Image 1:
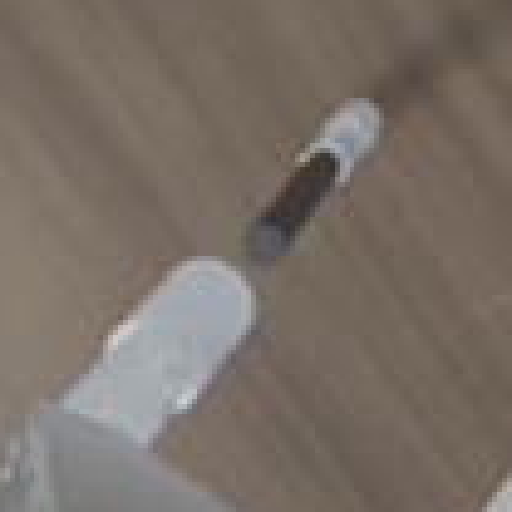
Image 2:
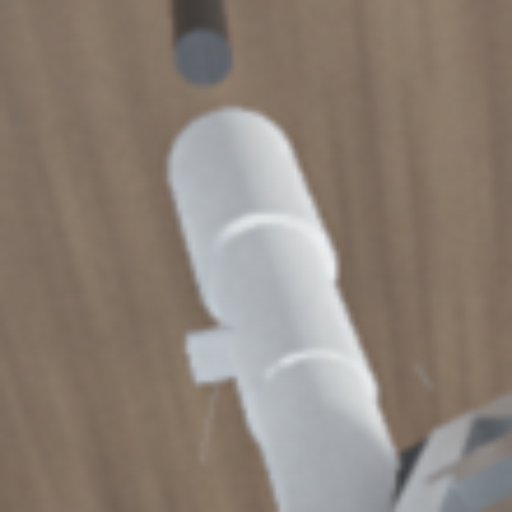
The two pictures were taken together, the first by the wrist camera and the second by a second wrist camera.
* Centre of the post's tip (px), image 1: (262,246)
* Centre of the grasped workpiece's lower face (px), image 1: (209,301)
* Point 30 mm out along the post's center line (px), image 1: (196,333)
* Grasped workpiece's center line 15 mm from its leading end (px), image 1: (160,358)
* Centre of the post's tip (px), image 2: (203,58)
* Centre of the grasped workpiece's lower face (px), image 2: (230,167)
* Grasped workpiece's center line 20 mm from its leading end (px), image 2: (274,295)
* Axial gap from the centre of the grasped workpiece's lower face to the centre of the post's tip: 19.7 mm
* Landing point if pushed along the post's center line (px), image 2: (217,63)
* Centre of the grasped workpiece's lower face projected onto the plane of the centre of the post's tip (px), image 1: (251,247)

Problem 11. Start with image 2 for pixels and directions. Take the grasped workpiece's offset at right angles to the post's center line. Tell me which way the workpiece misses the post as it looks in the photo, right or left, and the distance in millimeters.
Right, 1.2 millimeters

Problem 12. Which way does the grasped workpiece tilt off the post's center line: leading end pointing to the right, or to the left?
Left

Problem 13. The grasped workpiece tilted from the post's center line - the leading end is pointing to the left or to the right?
Left

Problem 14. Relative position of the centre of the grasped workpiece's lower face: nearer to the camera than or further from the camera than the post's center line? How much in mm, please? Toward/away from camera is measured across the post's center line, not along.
0.5 mm further

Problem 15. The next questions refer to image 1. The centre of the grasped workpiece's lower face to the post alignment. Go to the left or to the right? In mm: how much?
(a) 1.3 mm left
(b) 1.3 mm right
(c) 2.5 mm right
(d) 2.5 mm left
b

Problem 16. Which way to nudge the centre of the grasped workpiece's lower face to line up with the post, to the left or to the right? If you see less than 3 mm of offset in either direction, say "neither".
neither
